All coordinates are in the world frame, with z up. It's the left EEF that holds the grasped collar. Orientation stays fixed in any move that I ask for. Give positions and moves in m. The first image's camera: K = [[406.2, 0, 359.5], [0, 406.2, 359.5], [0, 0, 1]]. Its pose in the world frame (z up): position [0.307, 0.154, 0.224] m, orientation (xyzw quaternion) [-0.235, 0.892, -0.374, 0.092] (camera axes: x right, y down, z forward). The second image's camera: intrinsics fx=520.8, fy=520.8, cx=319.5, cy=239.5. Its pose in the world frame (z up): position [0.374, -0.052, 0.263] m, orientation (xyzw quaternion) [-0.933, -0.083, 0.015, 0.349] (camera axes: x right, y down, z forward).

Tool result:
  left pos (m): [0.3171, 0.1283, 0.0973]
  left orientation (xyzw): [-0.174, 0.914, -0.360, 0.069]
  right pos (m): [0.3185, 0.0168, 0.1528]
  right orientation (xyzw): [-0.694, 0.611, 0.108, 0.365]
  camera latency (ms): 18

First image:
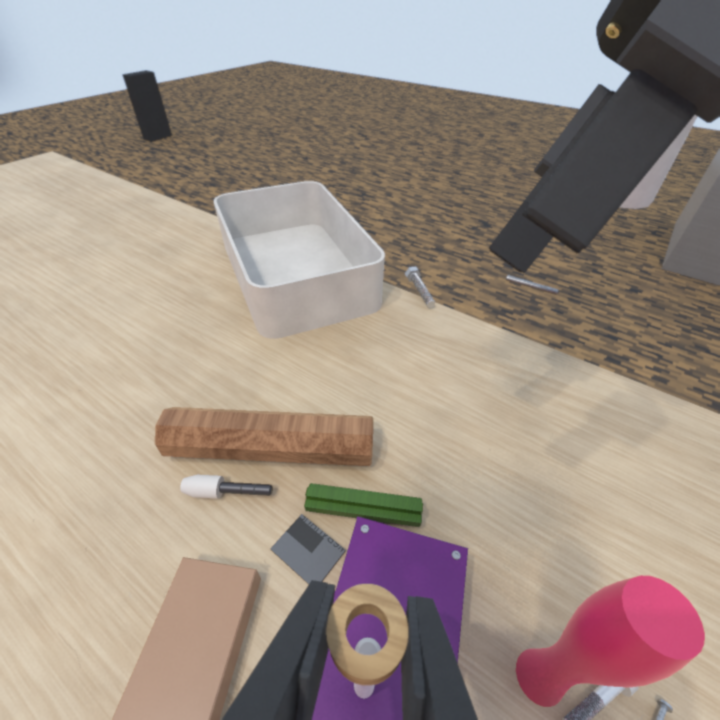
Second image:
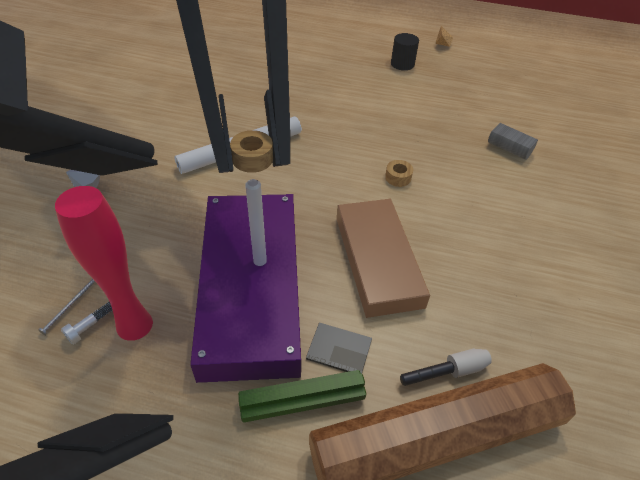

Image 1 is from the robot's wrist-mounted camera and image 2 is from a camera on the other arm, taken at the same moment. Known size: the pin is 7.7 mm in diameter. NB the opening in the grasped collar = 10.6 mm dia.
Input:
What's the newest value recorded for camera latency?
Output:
18 ms

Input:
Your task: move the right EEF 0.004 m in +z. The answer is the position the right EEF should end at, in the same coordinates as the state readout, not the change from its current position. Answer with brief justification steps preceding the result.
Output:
Now at [0.3185, 0.0168, 0.1528]
Move by [0.0000, 0.0000, 0.0040]
x: 0.3185 + 0.0000 = 0.3185
y: 0.0168 + 0.0000 = 0.0168
z: 0.1528 + 0.0040 = 0.1568
So: [0.3185, 0.0168, 0.1568]

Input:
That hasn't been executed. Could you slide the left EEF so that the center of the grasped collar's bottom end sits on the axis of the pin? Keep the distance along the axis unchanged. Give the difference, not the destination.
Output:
[-0.0010, 0.0002, 0.0000]
